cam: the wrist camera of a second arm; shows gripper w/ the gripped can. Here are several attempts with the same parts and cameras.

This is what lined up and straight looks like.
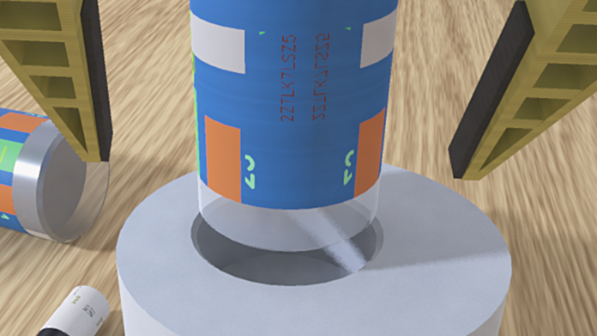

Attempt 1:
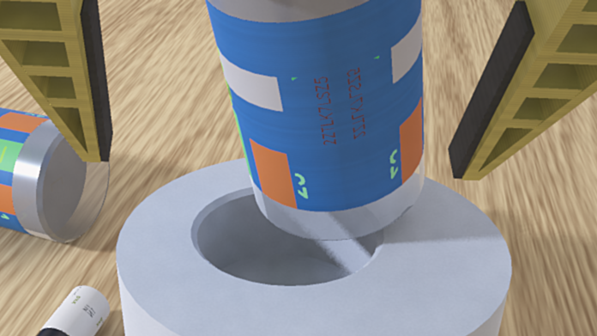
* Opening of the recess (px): (285, 229)
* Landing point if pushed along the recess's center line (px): (335, 203)

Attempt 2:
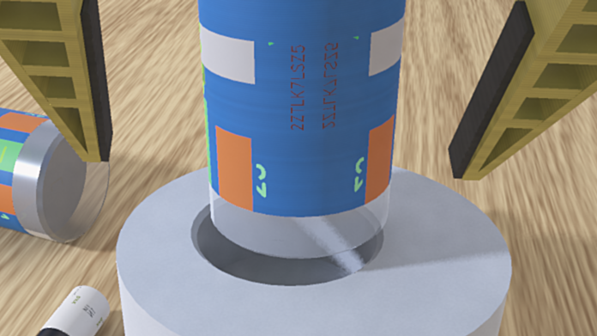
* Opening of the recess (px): (285, 229)
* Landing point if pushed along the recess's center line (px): (297, 228)
